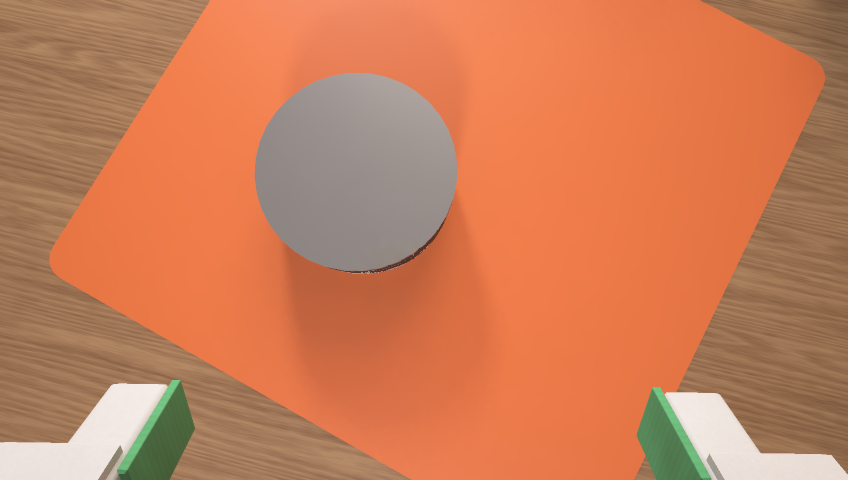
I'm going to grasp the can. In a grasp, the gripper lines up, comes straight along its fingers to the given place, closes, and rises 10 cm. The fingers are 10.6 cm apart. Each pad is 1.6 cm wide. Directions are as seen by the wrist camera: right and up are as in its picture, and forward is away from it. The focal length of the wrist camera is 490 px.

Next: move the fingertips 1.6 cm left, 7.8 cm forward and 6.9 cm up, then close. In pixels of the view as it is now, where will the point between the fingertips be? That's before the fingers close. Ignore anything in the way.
(379, 164)

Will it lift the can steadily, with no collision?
No

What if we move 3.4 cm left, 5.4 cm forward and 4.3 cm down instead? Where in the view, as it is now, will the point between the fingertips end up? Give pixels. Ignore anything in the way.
(321, 479)

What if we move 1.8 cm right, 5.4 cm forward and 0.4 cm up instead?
(472, 342)
